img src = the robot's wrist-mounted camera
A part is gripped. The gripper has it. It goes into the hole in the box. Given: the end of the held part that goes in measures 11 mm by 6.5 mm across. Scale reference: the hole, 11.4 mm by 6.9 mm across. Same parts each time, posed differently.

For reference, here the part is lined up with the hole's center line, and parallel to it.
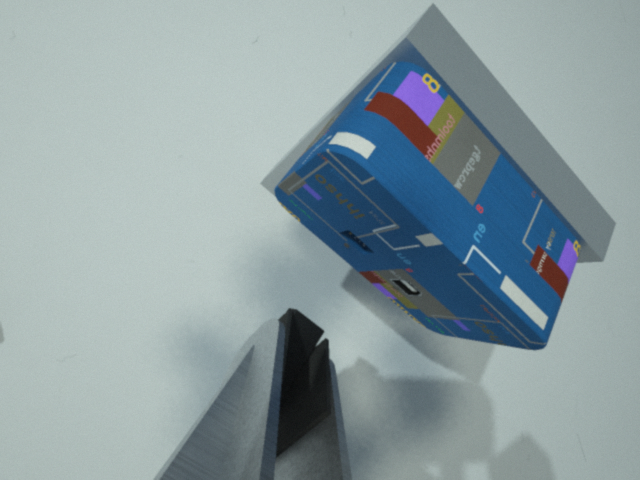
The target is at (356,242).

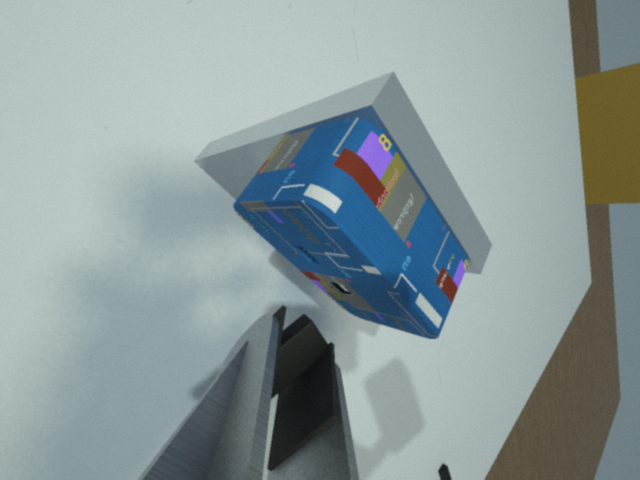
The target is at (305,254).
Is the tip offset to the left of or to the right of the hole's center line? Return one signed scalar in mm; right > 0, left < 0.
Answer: 15.4
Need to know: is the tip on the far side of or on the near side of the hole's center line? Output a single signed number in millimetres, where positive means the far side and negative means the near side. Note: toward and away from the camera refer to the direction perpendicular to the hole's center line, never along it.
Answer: -22.1

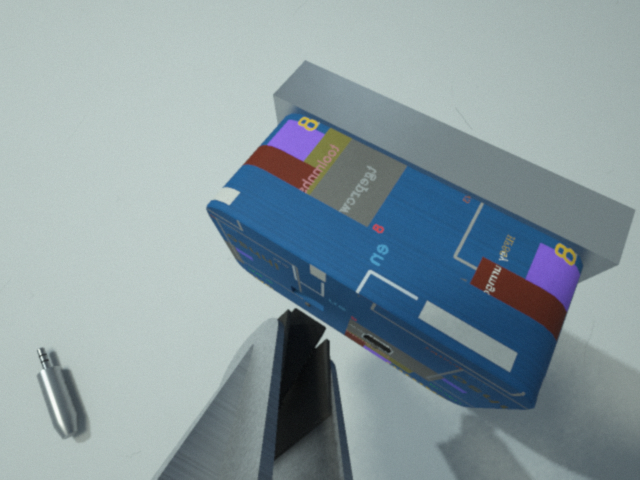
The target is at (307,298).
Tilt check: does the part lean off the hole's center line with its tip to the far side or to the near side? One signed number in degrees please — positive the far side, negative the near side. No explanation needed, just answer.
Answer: 19
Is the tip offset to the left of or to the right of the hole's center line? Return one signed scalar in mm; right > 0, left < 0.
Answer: 4.1
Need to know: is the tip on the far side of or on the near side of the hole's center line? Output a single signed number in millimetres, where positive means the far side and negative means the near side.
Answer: 2.6

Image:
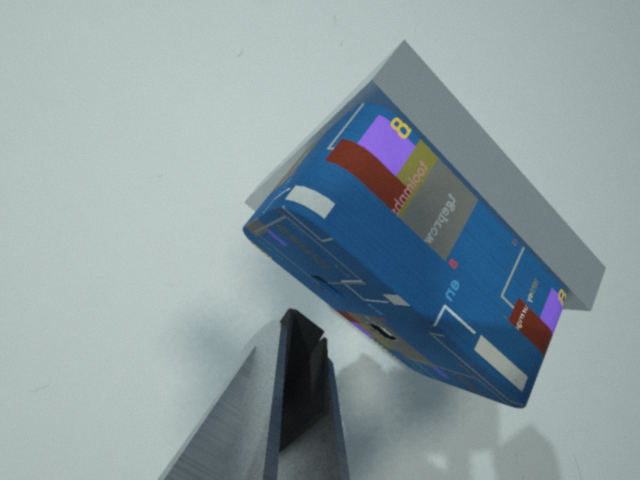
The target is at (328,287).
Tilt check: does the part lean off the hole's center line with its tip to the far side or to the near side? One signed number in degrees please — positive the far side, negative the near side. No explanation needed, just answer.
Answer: 0
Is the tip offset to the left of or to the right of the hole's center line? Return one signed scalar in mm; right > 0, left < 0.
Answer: 0.1
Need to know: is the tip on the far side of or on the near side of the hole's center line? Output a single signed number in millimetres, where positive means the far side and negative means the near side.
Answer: 0.0

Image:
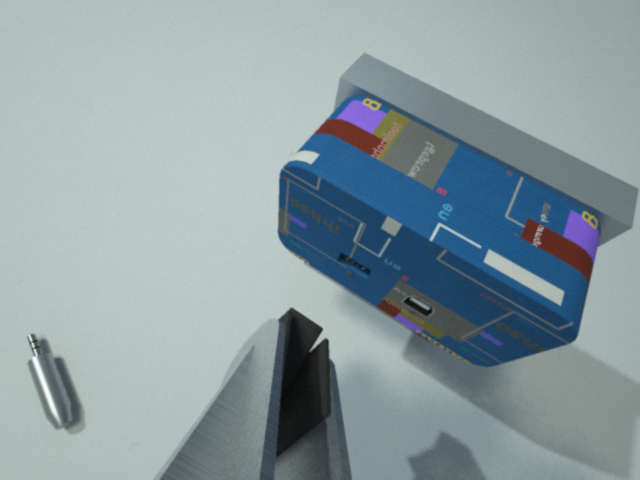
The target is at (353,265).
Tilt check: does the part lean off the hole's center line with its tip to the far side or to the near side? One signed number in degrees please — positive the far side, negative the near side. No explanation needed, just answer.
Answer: -7
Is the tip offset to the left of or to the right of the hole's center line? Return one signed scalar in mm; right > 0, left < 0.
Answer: -3.1
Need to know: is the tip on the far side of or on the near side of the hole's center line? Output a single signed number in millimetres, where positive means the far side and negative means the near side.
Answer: -2.1

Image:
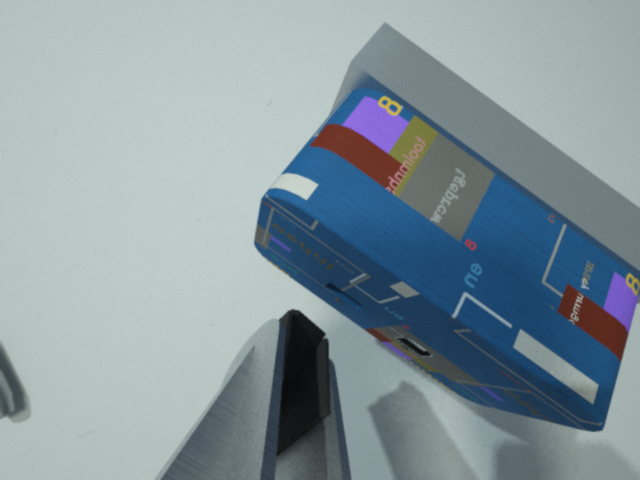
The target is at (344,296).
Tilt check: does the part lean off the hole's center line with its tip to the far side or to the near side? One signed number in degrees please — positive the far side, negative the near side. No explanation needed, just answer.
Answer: 0
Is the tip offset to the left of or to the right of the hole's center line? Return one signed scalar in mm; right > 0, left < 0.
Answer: -4.7
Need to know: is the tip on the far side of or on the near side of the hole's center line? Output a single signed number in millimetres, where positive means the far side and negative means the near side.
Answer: 9.3

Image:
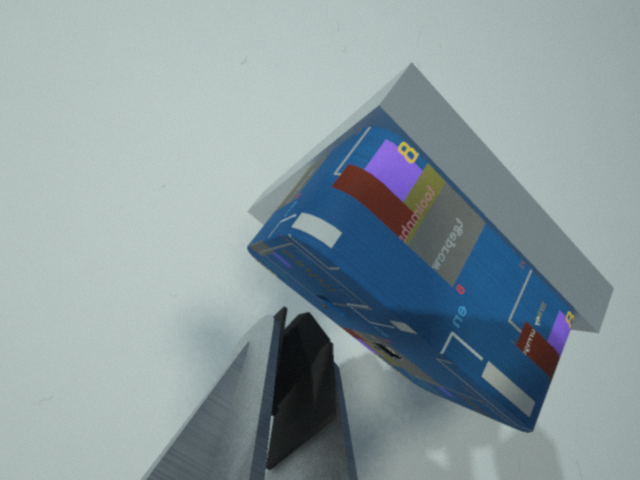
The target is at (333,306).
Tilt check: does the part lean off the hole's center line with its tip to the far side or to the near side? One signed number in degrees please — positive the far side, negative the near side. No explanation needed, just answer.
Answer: 20
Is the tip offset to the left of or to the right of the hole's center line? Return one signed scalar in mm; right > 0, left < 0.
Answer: -1.3
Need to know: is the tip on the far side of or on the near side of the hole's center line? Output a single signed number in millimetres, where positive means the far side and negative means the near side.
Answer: 3.0

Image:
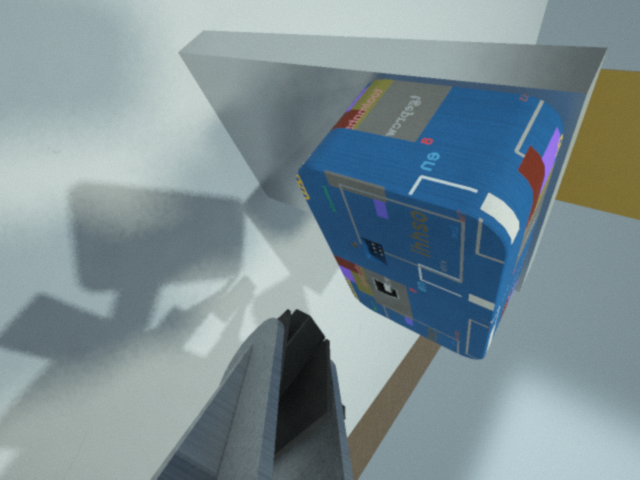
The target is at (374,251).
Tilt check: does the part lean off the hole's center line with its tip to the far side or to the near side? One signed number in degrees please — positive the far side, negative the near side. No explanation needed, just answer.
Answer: 6
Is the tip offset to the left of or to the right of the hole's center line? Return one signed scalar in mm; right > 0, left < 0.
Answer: -4.0
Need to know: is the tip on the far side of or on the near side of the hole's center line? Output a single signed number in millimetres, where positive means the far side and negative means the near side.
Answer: 12.7
